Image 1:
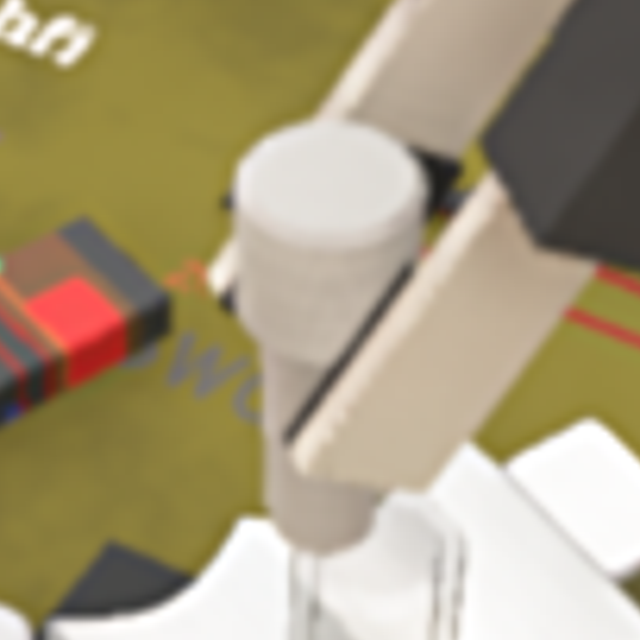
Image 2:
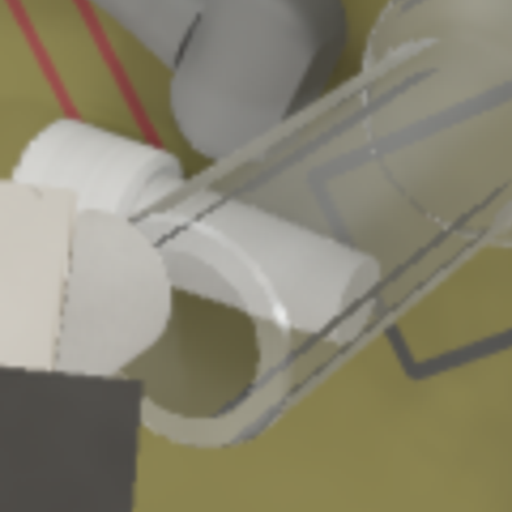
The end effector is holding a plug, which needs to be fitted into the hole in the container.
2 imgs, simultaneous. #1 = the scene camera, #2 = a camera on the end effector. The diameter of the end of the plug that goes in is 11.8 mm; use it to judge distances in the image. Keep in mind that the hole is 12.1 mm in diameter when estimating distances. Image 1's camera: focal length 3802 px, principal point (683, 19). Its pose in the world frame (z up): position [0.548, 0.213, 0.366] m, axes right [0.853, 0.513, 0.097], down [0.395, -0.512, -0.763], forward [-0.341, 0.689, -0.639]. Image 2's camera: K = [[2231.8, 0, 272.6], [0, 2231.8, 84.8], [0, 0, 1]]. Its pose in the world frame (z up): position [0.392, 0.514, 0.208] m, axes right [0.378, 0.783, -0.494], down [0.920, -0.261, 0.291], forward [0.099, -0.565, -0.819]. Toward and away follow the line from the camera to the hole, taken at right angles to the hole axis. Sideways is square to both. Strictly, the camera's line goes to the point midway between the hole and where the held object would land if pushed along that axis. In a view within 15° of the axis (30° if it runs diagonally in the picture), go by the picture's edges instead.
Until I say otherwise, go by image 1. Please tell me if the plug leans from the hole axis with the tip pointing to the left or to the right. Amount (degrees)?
right, 1.1 degrees

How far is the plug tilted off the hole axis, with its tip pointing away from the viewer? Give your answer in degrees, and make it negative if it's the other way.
-0.9

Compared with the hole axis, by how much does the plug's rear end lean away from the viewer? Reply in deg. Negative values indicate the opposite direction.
+0.9

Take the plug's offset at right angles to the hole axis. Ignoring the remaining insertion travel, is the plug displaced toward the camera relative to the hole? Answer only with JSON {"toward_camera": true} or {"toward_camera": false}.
{"toward_camera": false}

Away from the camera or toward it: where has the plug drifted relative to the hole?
Away from it
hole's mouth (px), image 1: (379, 546)
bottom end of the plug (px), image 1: (322, 516)
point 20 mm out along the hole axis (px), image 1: (389, 397)
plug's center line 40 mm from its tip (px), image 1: (330, 198)
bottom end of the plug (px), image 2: (106, 282)
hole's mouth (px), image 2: (180, 334)
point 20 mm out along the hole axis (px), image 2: (1, 464)
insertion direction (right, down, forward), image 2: [0.49, -0.29, 0.82]
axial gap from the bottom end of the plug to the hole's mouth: 2.5 mm
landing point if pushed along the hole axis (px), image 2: (126, 268)
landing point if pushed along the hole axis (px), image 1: (321, 534)
